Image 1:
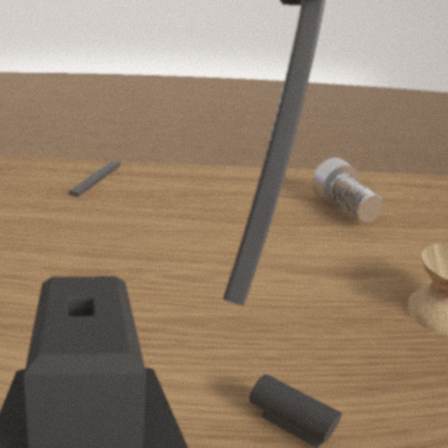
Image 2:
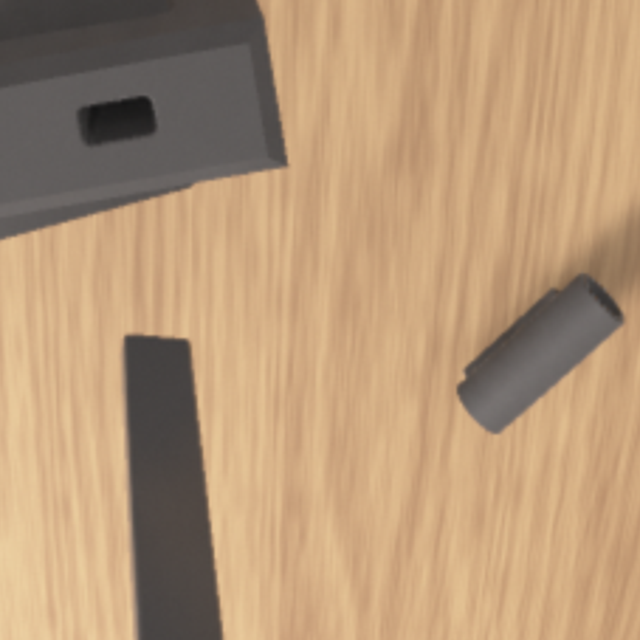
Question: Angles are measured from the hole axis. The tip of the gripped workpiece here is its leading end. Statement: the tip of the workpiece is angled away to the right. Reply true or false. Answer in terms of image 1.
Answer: false

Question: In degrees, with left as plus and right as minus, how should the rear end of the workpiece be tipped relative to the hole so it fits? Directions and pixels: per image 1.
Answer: +15°

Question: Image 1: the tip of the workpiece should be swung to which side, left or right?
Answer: right

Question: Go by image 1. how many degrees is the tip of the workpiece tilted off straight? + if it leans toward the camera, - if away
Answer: +3°

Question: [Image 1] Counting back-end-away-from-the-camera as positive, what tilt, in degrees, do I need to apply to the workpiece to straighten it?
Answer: -3 degrees

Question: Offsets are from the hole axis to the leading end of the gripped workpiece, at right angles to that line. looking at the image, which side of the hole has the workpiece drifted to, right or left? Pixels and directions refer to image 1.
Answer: right
